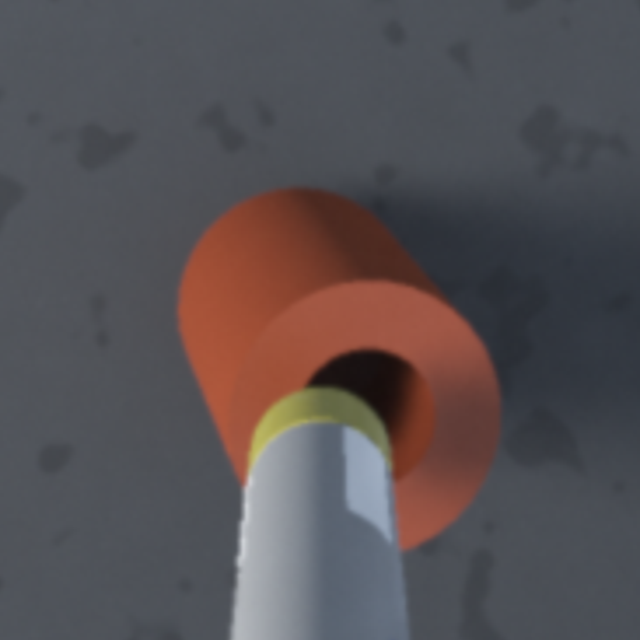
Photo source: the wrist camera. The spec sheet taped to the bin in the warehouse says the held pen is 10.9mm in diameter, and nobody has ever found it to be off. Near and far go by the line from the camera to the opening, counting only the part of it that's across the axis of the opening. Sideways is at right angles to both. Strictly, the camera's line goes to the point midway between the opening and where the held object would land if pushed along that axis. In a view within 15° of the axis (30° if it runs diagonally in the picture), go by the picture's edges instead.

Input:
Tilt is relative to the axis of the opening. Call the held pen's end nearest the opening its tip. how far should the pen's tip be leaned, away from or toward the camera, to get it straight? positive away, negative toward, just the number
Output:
-6°
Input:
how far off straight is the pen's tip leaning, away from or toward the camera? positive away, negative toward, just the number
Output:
+6°
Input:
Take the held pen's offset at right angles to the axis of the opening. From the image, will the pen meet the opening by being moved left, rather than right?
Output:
No
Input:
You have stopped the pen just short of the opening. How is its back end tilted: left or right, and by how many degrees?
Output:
Left, 6°
